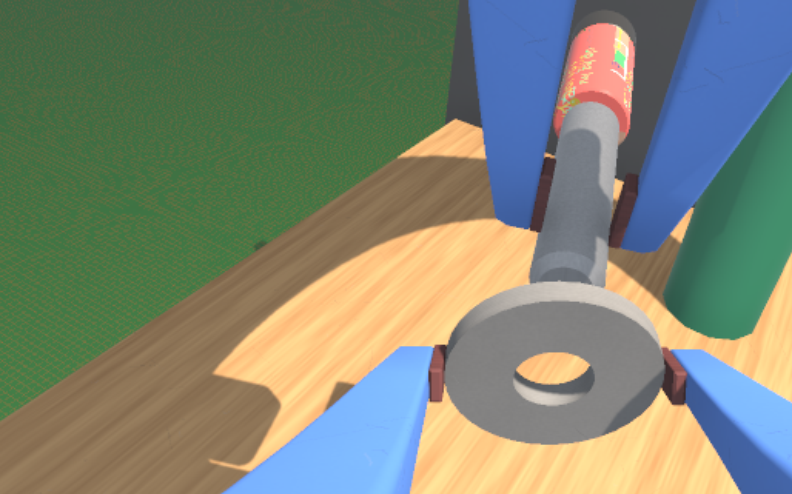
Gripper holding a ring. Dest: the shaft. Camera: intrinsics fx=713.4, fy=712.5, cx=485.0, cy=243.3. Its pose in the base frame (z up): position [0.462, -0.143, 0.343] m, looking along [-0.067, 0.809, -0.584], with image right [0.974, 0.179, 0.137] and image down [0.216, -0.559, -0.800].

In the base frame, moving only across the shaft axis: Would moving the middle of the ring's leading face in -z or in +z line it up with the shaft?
+z
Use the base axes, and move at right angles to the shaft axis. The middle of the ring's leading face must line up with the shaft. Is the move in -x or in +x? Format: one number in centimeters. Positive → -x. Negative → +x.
0.06
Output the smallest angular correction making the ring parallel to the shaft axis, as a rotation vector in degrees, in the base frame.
[0, 1, -10]
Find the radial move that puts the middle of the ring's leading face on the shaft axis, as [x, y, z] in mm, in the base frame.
[-0.6, -0.9, 13.3]
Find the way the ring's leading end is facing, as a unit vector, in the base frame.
[-0.18, 0.98, 0.06]
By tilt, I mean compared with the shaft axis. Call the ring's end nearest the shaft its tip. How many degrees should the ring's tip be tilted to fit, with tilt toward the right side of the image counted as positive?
10.2°
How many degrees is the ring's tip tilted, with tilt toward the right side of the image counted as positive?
-10.2°
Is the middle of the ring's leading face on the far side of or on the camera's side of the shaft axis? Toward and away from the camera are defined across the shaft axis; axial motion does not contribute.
Far side
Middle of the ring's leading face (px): (552, 358)
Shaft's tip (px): (565, 288)
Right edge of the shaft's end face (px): (593, 292)
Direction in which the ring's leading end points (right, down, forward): [0.01, -0.63, 0.77]
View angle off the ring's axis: 48.7°
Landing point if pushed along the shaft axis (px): (555, 338)
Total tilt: 10.3°
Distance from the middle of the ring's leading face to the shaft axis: 1.34 cm
